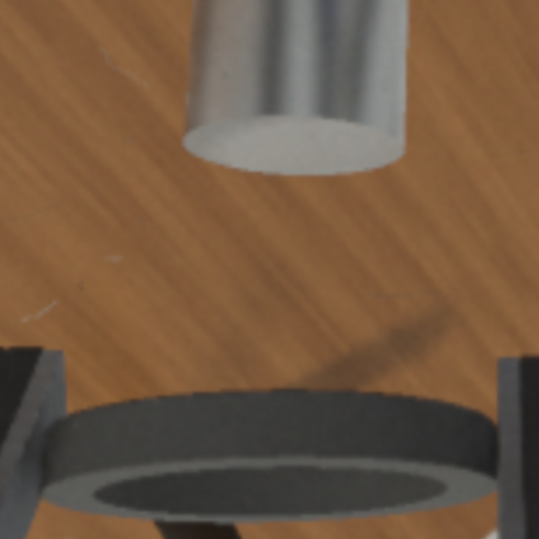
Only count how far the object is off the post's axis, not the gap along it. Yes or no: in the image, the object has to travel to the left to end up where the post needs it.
No
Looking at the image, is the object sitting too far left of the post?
Yes
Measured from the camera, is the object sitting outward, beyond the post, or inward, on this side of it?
Inward
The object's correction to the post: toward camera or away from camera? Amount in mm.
Away from camera, 5 mm.
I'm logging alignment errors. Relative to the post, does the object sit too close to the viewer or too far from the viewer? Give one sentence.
It sits too close to the viewer.
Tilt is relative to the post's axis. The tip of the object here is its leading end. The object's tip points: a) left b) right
a
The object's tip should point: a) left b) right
b
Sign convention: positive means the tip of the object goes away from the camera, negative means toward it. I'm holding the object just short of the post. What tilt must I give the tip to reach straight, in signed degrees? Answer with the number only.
-2
